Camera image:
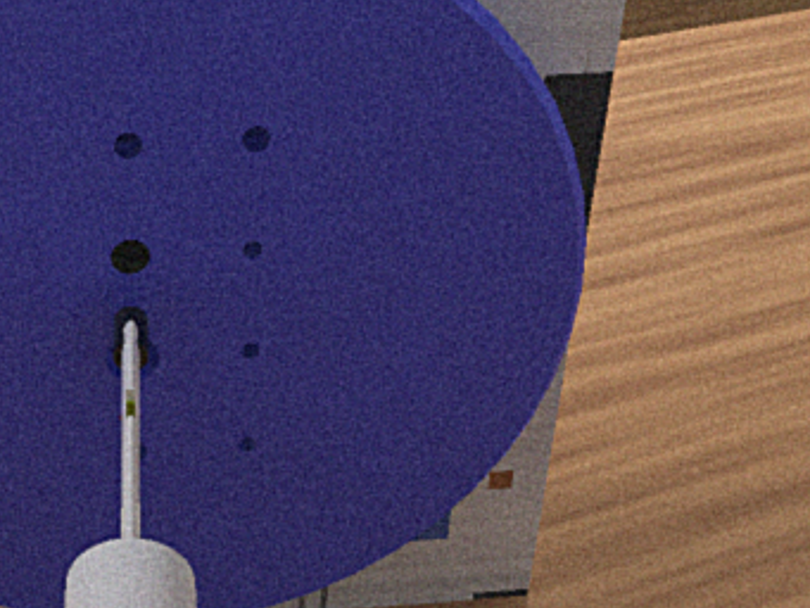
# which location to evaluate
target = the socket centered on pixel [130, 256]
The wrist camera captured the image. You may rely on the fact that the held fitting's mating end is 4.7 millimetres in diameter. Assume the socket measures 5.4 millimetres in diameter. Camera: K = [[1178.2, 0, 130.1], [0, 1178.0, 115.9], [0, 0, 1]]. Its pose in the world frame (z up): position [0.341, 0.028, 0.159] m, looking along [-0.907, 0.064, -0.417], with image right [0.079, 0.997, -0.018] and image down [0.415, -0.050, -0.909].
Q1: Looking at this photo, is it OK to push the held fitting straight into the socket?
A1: Not yet. Tilt the held fitting's rear end 4.7° right, pivoting on its tip. Shift the held fitting 1.2 mm right and 8.9 mm towards the camera. Then guide it straight in.
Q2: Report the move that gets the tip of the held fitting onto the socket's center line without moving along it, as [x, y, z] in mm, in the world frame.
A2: [0.0, 0.2, 9.0]
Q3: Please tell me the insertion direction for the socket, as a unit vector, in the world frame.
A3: [-1.00, 0.00, 0.00]
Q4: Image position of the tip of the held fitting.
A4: [130, 319]
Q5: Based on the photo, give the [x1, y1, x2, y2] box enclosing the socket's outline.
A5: [110, 239, 150, 274]
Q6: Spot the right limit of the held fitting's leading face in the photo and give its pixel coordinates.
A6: [147, 317]
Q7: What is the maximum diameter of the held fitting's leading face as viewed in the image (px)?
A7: 34
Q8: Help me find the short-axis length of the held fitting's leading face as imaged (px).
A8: 28
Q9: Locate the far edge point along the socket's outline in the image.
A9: [132, 273]
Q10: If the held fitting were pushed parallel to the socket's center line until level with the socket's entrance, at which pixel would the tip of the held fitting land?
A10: [129, 313]
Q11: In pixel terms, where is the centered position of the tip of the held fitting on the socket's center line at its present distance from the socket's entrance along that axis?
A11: [131, 262]
